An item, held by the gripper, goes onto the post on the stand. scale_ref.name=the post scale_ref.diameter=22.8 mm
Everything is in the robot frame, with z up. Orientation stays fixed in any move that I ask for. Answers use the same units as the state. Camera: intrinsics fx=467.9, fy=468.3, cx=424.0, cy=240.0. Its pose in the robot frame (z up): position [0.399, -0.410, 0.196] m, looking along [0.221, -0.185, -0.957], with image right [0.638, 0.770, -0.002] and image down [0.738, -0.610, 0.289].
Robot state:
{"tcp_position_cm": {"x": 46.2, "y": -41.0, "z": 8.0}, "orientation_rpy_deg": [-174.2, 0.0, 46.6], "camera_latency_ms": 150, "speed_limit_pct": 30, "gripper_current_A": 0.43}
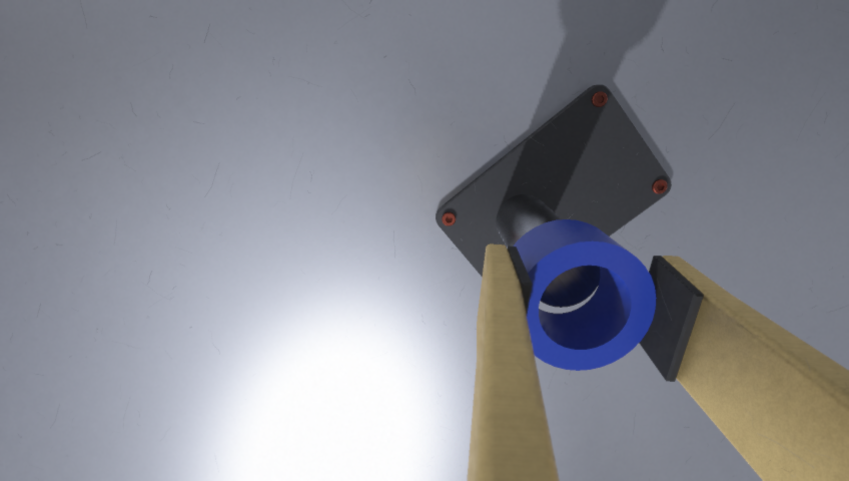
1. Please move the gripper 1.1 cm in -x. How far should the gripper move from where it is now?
{"x": -1.1, "y": 0.0, "z": 0.0}
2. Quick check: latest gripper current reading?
0.43 A
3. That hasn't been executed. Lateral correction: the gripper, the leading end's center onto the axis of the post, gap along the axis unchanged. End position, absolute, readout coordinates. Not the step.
{"x": 46.2, "y": -40.8, "z": 8.0}
